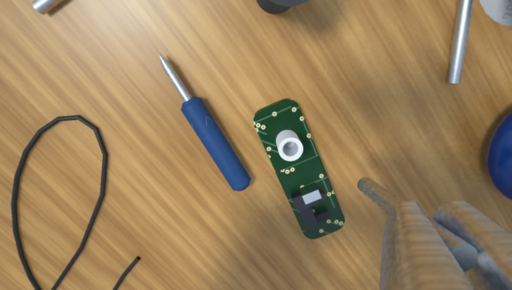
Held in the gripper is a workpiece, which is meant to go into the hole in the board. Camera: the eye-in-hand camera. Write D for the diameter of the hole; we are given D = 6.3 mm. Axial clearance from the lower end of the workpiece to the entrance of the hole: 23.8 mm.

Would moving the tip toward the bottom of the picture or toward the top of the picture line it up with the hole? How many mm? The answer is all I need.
Up, 5.0 mm
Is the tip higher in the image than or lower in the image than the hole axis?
Lower
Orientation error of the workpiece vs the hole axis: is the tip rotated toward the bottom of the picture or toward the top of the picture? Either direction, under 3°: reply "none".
Down
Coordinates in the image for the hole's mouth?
[290, 149]
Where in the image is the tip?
[365, 184]
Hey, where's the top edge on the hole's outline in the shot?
[291, 142]
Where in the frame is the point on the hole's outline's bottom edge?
[290, 156]
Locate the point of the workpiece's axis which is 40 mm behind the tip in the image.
[433, 235]
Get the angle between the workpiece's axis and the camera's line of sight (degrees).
25°
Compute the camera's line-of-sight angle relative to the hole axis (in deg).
19°
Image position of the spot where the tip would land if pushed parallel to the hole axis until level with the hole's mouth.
[344, 160]
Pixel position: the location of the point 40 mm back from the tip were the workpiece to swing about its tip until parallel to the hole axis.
[430, 261]
